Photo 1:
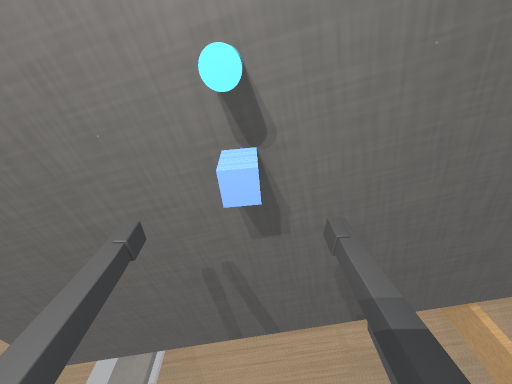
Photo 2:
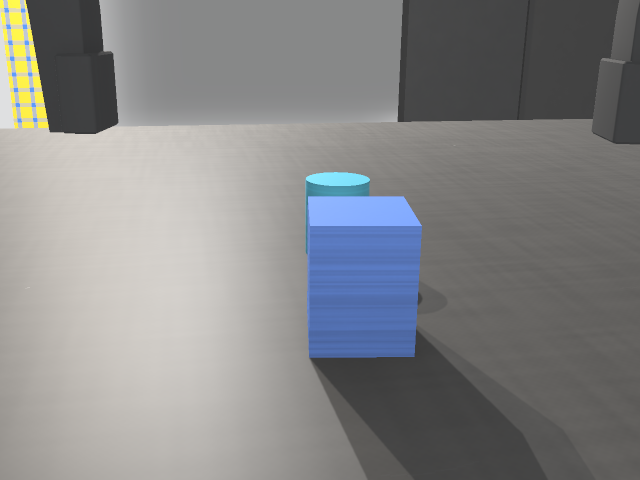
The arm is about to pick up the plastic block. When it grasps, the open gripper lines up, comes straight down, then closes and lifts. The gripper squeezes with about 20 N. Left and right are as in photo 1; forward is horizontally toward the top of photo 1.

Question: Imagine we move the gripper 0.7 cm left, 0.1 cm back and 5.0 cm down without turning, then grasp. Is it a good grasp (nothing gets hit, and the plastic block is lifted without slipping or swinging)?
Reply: Yes

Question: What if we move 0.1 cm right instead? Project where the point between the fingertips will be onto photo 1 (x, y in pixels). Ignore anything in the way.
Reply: (236, 228)

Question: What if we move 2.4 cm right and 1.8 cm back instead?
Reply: (273, 248)

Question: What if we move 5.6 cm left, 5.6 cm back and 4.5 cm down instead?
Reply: (179, 242)

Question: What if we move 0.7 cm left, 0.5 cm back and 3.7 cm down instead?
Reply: (228, 200)

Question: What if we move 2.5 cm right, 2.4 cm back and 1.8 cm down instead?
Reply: (271, 235)

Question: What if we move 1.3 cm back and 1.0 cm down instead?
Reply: (236, 232)

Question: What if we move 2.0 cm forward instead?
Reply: (233, 200)
